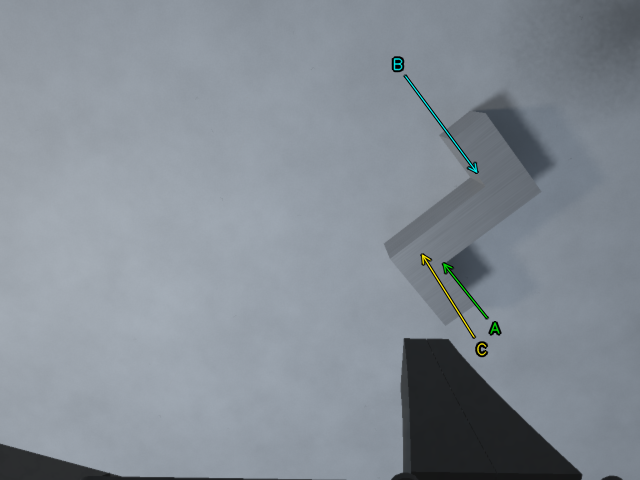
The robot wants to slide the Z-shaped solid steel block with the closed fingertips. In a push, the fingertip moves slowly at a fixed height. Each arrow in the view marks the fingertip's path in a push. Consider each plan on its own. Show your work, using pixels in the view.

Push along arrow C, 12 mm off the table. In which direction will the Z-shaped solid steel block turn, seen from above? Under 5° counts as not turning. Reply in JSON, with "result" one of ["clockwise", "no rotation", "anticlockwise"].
Center of mass: (457, 219)
Path: (474, 337) to (422, 255)
Looking along the push, its line passes 32 mm left of the center of mass.
Pushing on the left turns it clockwise.
Answer: {"result": "clockwise"}

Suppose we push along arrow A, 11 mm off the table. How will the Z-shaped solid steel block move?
Center of mass: (457, 219)
Path: (487, 317) to (444, 264)
Looking along the push, its line passes 26 mm left of the center of mass.
Pushing on the left turns it clockwise.
Answer: It slides, and turns clockwise by about 20° (seen from above).
